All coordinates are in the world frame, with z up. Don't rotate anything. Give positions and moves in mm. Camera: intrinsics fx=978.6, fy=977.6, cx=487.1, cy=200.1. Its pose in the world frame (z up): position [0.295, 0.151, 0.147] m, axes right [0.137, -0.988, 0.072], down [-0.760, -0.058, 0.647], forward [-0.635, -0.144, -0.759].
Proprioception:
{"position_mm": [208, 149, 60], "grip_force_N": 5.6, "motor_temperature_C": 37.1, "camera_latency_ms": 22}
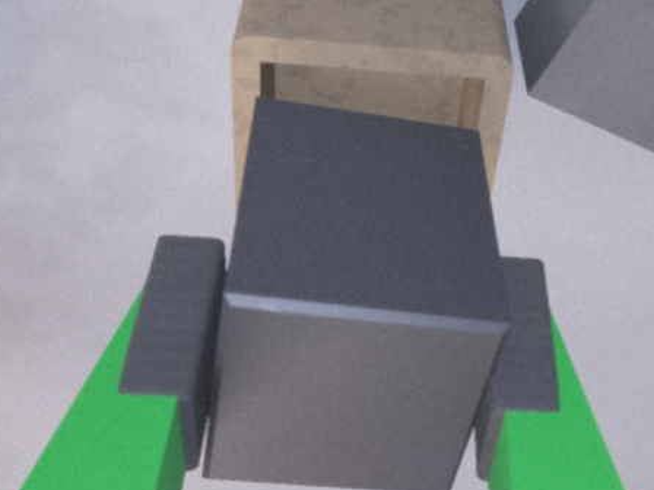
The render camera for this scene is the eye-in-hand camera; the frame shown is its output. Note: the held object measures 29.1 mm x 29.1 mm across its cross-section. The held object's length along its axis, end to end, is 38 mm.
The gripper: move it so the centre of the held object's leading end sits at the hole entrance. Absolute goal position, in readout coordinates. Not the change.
[206, 147, 49]
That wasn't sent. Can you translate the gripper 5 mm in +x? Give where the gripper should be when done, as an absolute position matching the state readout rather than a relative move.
[213, 149, 60]
